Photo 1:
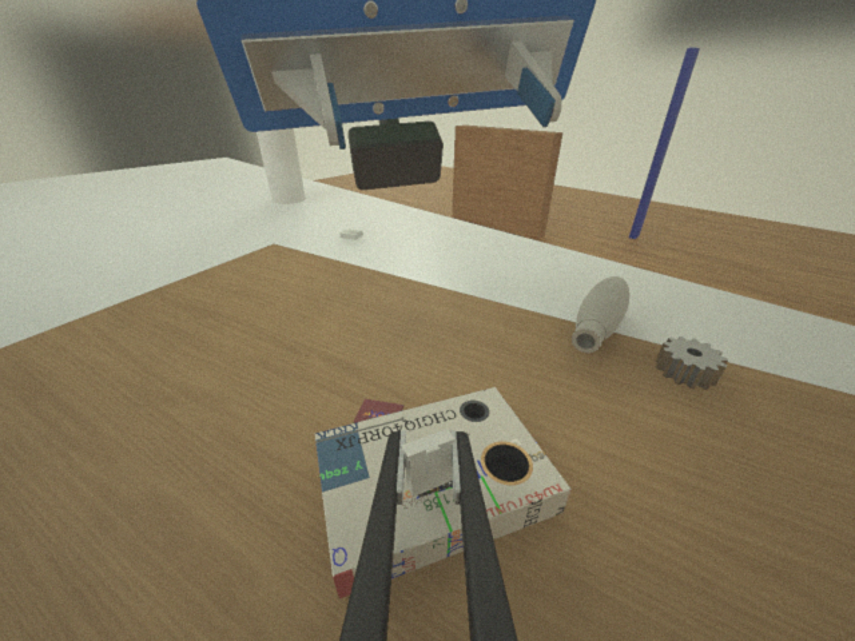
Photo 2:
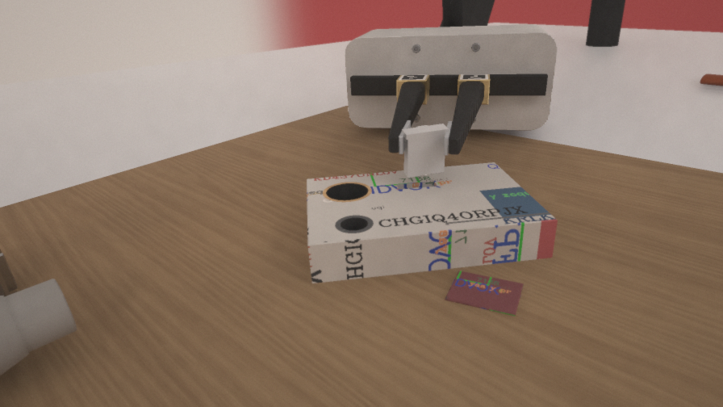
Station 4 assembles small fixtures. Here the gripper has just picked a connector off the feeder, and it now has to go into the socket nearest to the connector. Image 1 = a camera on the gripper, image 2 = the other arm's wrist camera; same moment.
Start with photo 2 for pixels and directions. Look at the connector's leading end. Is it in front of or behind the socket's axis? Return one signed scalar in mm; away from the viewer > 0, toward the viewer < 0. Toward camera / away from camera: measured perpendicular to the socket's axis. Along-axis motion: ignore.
2.4

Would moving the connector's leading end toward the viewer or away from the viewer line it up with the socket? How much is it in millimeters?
2.4 mm toward

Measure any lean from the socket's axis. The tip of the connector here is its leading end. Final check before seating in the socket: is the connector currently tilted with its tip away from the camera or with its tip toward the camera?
It is tilted with its tip 7.2° away from the camera.

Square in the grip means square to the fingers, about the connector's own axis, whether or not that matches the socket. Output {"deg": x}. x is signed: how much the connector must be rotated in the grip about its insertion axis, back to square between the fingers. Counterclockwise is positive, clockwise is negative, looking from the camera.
{"deg": -25.6}

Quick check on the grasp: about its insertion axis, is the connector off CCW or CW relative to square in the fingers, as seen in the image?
CCW
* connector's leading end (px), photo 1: [430, 483]
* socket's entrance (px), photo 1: [437, 484]
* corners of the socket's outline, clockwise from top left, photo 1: [414, 484], [454, 472], [460, 484], [419, 497]
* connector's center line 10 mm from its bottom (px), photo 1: [429, 462]
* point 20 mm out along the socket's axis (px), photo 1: [438, 448]
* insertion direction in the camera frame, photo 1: [0.00, 0.83, 0.55]
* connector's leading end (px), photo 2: [423, 172]
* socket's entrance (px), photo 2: [416, 185]
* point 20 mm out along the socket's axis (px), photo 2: [416, 138]
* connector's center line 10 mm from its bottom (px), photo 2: [424, 150]
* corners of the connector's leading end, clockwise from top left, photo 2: [404, 172], [439, 167], [444, 172], [407, 178]
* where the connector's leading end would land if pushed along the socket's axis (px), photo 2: [423, 182]
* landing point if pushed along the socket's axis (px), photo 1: [430, 491]

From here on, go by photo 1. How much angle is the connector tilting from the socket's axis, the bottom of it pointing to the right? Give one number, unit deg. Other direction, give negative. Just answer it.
1.9

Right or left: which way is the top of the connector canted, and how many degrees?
Left, 1.9 degrees

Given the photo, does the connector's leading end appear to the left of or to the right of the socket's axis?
left

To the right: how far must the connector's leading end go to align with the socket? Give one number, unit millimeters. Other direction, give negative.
2.6
